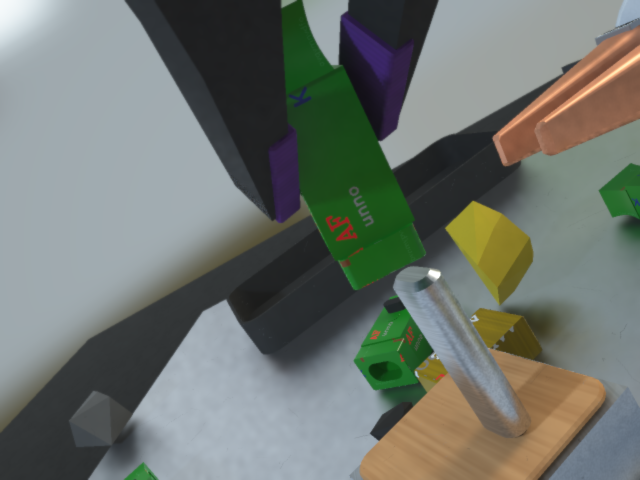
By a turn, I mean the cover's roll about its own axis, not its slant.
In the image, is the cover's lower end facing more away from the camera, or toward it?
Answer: away

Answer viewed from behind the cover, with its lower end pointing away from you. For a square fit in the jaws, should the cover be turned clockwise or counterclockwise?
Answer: counterclockwise

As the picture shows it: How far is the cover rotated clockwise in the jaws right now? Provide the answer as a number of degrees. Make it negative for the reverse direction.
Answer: 21.2

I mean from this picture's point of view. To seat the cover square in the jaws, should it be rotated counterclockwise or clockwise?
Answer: counterclockwise

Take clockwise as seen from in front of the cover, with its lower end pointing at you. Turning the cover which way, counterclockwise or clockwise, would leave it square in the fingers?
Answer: clockwise
